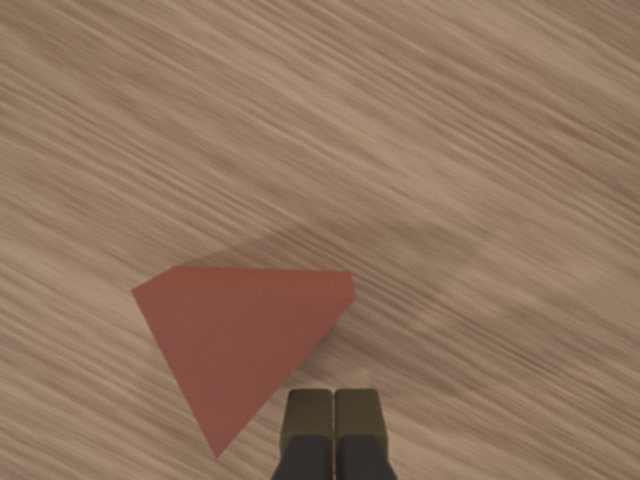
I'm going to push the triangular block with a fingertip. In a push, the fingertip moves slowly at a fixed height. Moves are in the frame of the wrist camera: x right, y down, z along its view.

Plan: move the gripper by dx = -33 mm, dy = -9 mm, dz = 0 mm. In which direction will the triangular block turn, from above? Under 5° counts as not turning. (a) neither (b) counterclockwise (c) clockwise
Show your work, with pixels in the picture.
The push goes from (333, 417) to (188, 378).
In the picture, it goes mostly left.
The center of mass is at (245, 329).
The push's line passes below the center of mass.
Pushing left, below the center of mass, turns it clockwise.
Answer: c
